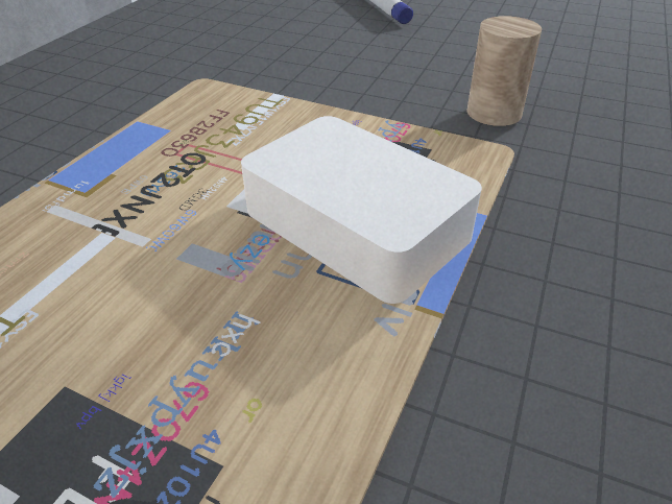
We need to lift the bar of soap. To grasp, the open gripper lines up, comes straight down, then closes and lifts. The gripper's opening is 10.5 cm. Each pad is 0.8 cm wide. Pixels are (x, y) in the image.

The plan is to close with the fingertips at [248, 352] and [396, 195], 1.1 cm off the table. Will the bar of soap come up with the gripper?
No
